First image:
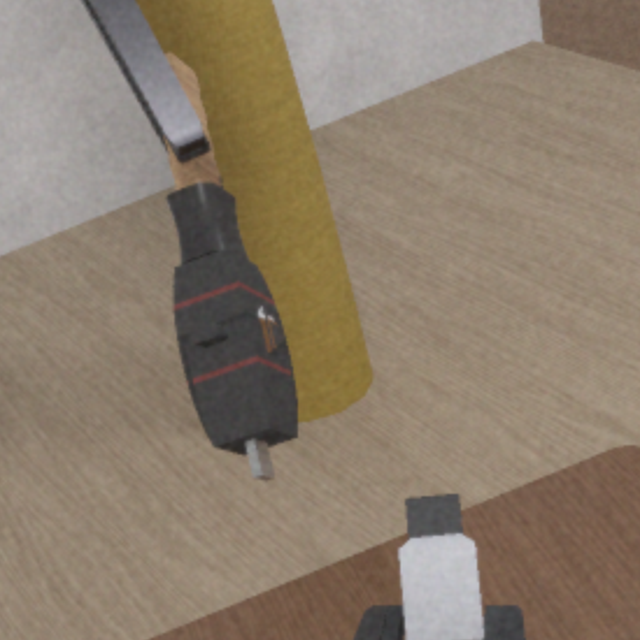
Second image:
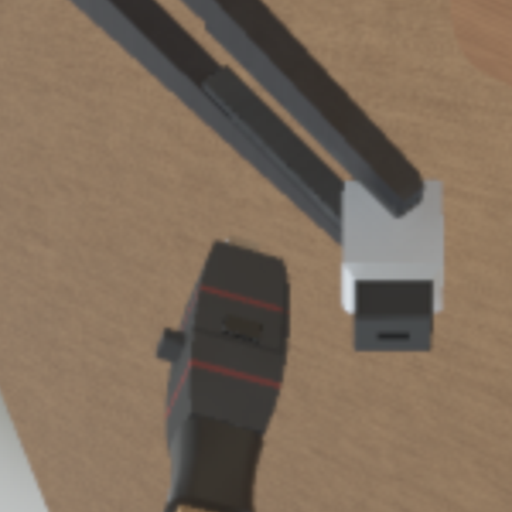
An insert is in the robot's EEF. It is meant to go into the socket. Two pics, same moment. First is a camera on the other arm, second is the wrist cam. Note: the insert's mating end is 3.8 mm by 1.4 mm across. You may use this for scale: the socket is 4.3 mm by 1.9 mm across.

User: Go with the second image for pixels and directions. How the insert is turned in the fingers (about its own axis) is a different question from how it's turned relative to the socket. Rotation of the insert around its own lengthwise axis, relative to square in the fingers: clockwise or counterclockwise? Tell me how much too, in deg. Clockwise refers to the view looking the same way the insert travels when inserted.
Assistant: Unclear from this view: probably between 28° clockwise and 0°. A closer look or another angle would help.
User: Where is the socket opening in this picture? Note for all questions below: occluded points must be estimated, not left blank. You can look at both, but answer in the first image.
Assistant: [432, 502]
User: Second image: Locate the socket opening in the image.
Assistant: [393, 335]
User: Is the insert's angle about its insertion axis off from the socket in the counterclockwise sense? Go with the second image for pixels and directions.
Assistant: No.
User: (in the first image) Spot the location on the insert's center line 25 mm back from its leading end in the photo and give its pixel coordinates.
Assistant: [226, 311]
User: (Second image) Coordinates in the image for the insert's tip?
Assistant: [242, 242]
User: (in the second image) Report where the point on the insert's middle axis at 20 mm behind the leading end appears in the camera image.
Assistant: [227, 363]
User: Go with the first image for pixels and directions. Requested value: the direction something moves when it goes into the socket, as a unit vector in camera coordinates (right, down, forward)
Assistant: [0.12, 0.95, -0.27]
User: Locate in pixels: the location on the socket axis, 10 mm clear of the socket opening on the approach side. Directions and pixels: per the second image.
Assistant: [393, 399]
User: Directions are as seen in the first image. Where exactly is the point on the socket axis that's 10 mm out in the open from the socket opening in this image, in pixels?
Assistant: [426, 440]
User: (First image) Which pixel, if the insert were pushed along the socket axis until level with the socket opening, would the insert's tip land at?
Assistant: [264, 489]
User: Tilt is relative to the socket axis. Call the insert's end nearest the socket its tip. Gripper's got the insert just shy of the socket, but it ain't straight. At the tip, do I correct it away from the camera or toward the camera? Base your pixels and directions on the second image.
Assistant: Toward
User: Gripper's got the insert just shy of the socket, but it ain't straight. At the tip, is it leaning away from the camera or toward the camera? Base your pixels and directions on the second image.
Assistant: Away
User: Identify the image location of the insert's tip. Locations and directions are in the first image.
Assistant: [264, 478]
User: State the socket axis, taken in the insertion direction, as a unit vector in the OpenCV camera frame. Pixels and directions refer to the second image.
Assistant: [0.01, -0.81, 0.58]
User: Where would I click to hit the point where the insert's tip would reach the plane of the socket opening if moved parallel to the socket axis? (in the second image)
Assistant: [243, 231]
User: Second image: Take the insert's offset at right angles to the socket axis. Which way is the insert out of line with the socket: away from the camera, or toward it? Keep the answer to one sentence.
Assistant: It is out of line toward the camera.
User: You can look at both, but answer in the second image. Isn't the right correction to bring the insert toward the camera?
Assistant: No
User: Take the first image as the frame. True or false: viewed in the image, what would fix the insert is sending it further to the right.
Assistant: True
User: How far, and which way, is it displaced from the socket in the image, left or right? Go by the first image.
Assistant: 23.6 mm left
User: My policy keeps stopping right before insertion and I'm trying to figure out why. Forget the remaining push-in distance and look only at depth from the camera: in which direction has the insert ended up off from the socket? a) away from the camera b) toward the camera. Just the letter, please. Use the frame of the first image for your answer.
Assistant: b
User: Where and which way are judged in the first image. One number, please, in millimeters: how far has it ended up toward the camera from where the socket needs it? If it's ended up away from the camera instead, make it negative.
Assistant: +17.5 mm
